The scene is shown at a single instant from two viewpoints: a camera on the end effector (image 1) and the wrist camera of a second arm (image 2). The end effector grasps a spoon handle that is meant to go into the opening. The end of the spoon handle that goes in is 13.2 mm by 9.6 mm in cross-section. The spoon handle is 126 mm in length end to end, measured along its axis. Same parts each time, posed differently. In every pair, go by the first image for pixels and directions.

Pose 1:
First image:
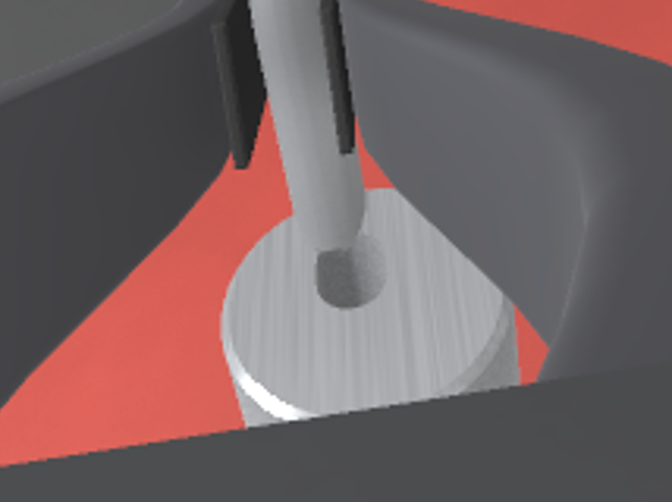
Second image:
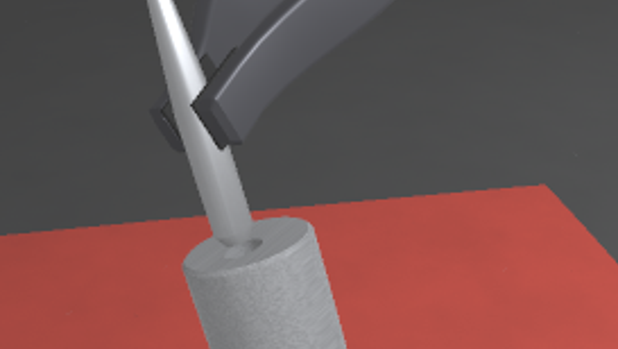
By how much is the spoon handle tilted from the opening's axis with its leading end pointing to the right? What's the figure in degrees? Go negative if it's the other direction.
0
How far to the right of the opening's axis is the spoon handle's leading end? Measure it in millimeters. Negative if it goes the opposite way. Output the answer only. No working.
-1.2

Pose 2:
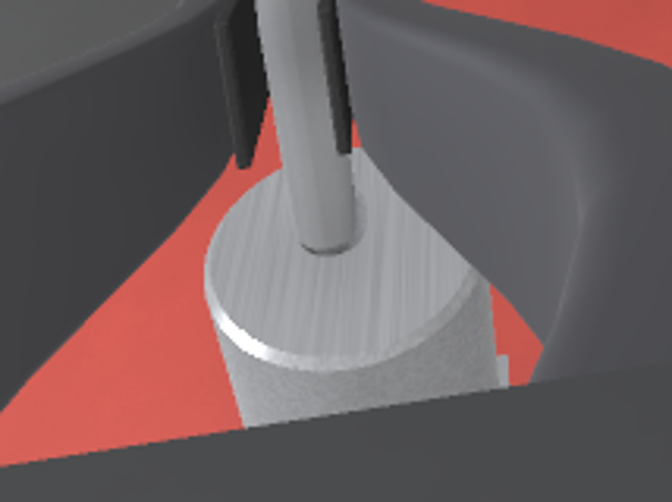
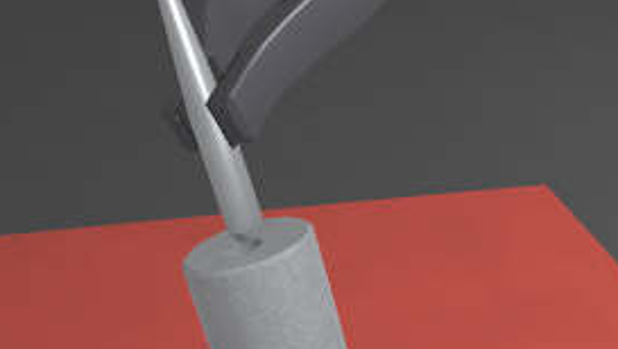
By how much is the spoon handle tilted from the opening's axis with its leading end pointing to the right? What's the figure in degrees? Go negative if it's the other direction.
-2
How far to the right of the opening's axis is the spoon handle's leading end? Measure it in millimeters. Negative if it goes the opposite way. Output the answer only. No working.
-1.2

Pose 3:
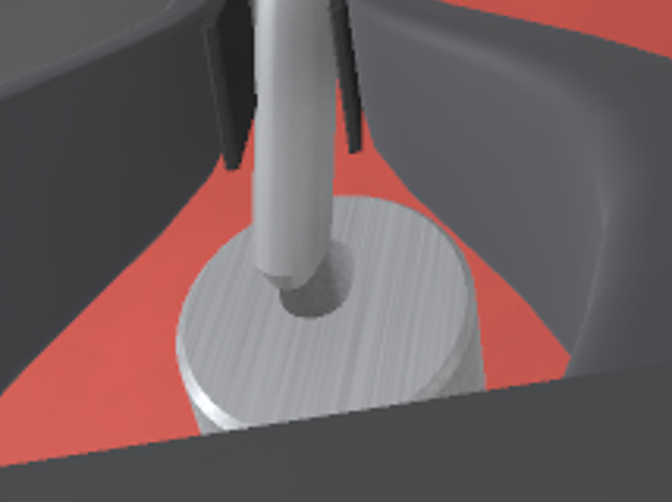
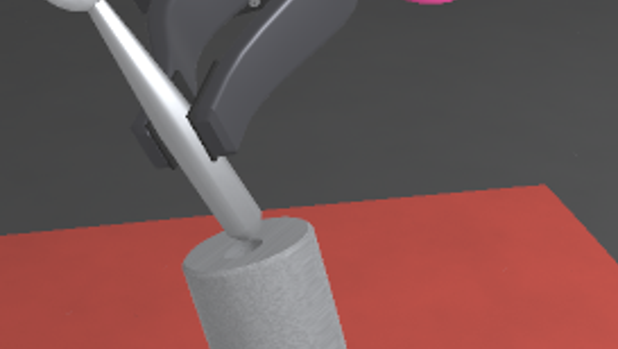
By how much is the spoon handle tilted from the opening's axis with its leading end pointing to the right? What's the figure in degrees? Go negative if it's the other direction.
-12
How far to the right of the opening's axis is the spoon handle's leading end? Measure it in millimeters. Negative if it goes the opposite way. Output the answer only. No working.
-3.5

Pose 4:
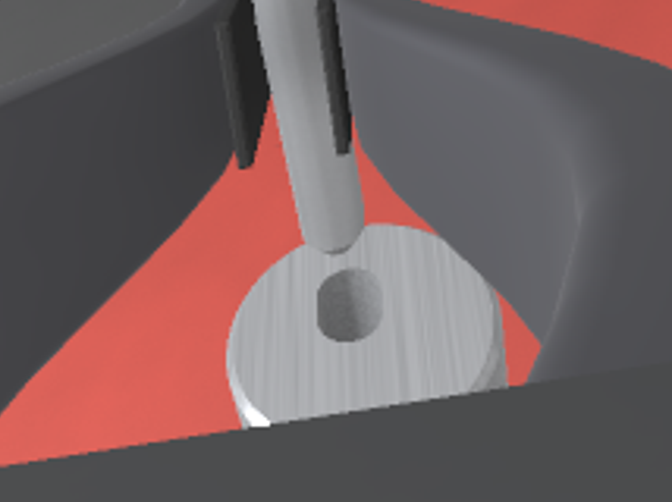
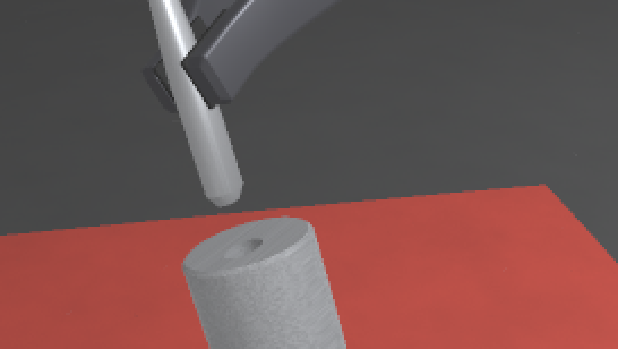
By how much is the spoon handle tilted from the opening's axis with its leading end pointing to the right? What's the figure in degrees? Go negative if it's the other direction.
0
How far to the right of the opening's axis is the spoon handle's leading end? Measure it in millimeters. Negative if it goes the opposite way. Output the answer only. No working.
0.0
